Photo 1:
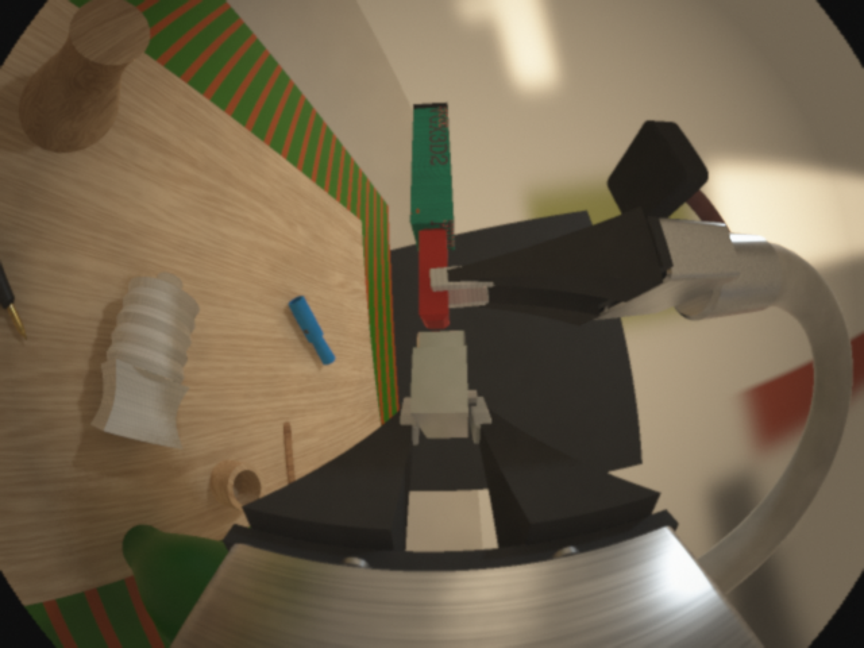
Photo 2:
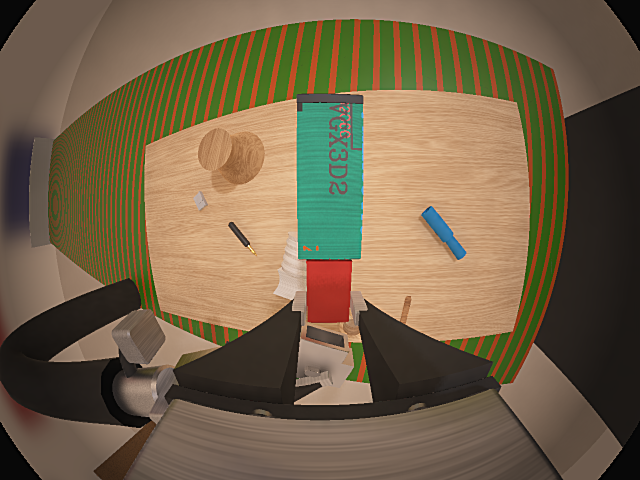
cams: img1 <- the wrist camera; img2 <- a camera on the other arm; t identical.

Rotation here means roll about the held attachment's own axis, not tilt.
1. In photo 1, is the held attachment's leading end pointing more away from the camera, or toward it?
Away
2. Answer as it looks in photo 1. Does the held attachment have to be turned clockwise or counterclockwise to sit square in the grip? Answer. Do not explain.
Clockwise
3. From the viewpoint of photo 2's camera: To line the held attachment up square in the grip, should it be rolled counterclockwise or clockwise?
Counterclockwise
